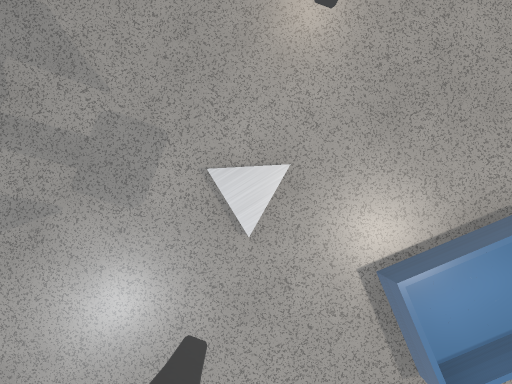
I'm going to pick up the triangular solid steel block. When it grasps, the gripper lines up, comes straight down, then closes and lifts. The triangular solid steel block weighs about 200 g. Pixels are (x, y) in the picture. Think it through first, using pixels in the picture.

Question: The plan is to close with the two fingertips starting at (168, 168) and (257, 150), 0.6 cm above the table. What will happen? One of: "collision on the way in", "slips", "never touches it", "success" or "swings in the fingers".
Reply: Way in: clear.
Between the pads: nothing. They close 0.5 cm to the side of it.
Answer: never touches it
